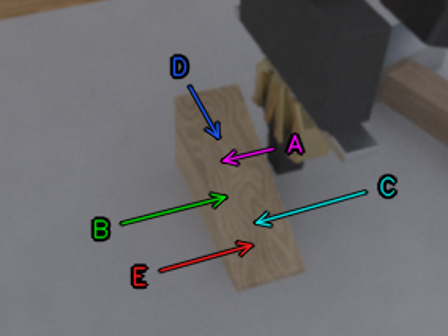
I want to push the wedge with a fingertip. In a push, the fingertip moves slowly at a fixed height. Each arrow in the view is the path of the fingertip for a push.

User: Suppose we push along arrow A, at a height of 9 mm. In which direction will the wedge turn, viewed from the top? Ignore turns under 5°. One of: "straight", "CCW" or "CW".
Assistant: CCW
